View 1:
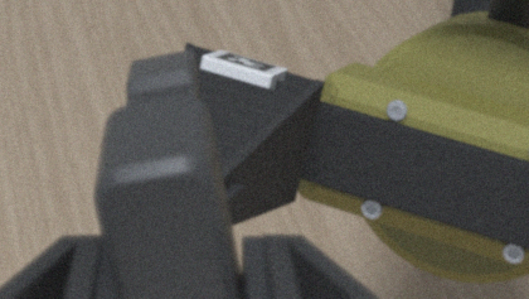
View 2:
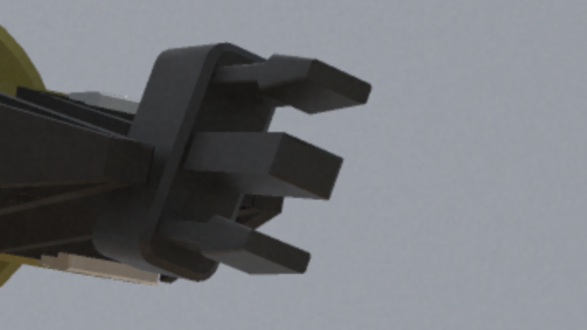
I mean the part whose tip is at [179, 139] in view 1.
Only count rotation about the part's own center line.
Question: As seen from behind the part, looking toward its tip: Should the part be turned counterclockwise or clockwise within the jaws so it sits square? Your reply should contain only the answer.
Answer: clockwise

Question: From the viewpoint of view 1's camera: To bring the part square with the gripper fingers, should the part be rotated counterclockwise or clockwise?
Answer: clockwise

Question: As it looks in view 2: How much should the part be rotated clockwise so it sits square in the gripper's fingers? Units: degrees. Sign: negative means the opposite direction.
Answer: -11

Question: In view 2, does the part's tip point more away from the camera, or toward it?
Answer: toward
